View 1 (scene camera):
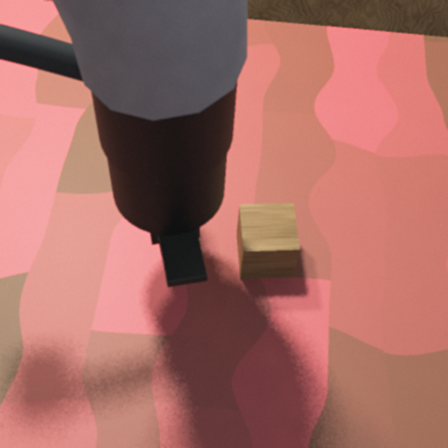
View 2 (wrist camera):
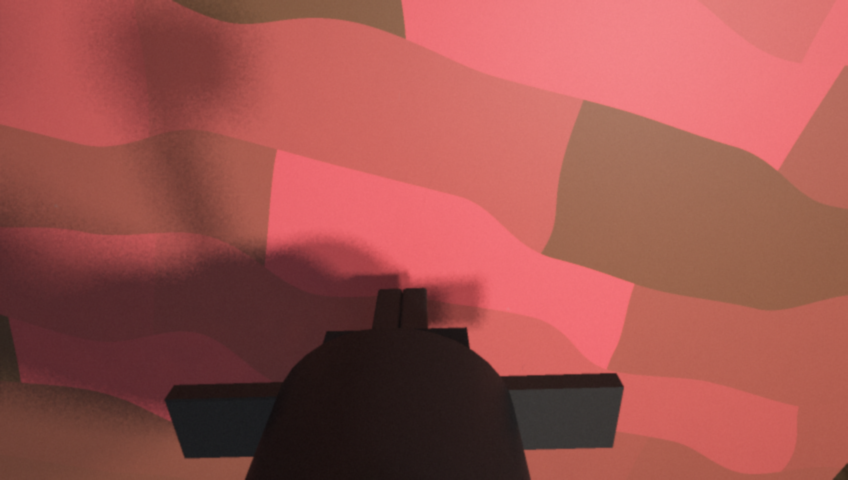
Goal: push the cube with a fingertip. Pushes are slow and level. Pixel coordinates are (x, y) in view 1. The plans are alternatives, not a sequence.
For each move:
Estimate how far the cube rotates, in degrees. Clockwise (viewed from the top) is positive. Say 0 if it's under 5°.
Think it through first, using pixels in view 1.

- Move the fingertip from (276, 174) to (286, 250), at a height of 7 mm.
Center of mass: (266, 241)
Looking along the push, its line passes 13 mm left of the center of mass.
Pushing on the left turns it clockwise.
Answer: 43

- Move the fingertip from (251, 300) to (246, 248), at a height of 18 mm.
Center of mass: (266, 241)
Looking along the push, its line passes 13 mm left of the center of mass.
Pushing on the left turns it clockwise.
Answer: 29

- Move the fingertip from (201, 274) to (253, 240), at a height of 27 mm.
Center of mass: (266, 241)
The line of the push goes through the center of mass.
The fingertip meets that side 35° from head-on, so it slides along it, and the force ends up right of the center of mass.
That turns it counterclockwise.
Answer: -8
